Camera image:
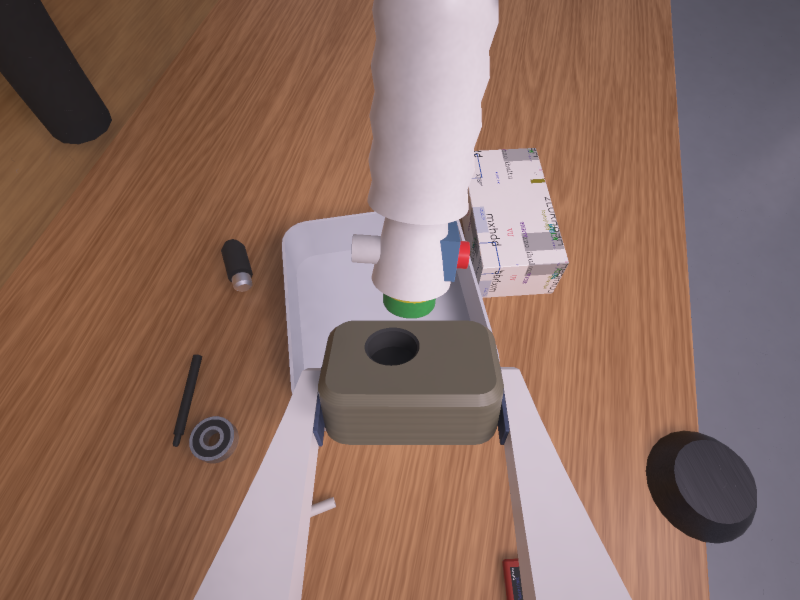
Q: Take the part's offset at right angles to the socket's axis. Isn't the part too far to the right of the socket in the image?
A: Yes
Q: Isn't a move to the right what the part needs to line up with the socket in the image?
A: No
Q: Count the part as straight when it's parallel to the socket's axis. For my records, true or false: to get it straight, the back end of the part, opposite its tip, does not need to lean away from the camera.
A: True
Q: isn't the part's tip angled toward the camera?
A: yes
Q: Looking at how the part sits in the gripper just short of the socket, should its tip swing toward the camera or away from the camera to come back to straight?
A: Its tip should swing 3° away from the camera.
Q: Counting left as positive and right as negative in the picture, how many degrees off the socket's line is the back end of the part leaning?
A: -5°
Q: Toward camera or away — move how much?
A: 6.9 mm away from the camera.
